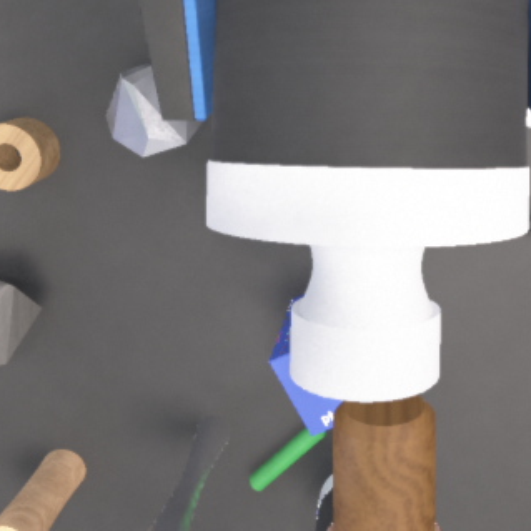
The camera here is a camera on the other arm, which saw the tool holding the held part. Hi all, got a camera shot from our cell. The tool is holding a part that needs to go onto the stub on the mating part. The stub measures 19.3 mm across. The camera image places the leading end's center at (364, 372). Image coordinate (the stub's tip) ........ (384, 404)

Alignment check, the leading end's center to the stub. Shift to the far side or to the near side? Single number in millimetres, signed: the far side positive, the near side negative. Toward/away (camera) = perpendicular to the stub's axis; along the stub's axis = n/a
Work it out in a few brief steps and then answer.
Leading end at (364, 372), stub at (384, 404)
Gap along the axis ≈ 13.4 mm
Pushed straight on, it lands at (365, 452)
Its miss has a component of 47.2 px to the near side
Scale that way ≈ 3.01 px/mm
Offset = 47.2 / 3.01 = 15.7 mm
So: 15.7
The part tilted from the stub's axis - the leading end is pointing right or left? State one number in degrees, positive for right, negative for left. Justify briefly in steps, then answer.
Leading end at (364, 372)
50 mm back along its center line: (371, 64)
If it were straight, that would be at (364, 62)
The difference has a component of 7.0 px right
At about 6.25 px/mm, that's 7.0 / 6.25 = 1.1 mm
Its tail end leans asin(1.1 / 50) = 1° that way, so its leading end points left
So: -1
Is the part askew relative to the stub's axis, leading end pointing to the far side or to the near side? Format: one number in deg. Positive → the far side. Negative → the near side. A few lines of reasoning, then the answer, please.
If it were straight, the part would be seen about 65° from end-on
It's seen about 70° from end-on
Its tail end leans 70 - 65 = 5° to the far side, so its leading end points to the near side
So: -5
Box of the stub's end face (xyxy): [343, 385, 424, 425]
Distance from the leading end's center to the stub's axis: 16.0 mm
